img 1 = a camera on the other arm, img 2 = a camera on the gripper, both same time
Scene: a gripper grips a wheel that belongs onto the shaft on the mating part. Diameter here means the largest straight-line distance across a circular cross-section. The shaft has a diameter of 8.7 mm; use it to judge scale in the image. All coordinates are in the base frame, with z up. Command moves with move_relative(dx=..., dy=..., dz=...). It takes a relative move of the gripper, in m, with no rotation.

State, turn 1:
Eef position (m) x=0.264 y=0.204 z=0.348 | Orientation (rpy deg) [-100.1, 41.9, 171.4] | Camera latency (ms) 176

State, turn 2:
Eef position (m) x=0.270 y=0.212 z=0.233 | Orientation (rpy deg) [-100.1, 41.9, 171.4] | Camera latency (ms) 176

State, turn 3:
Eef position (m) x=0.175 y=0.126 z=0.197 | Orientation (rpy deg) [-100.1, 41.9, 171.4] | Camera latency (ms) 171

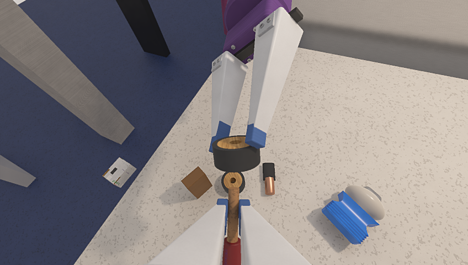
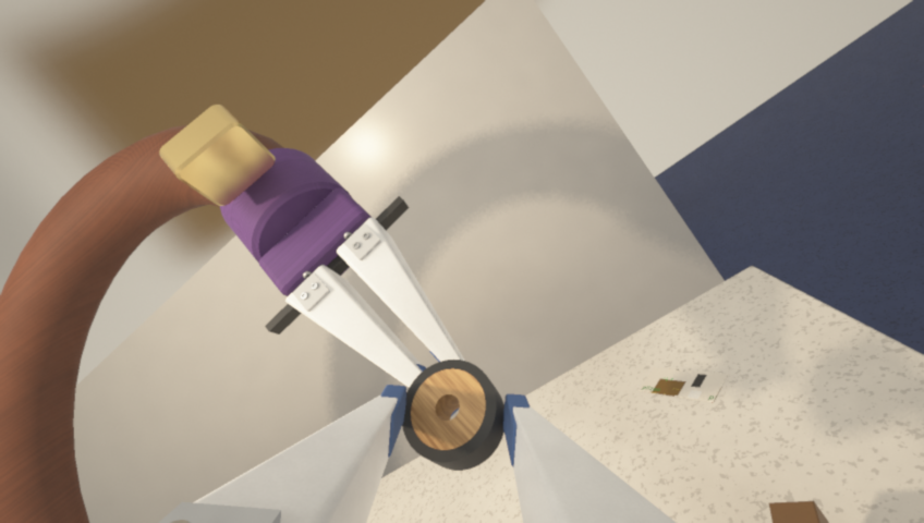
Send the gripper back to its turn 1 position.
move_relative(dx=0.089, dy=0.078, dz=0.151)
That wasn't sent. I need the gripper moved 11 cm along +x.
move_relative(dx=0.110, dy=0.000, dz=0.000)
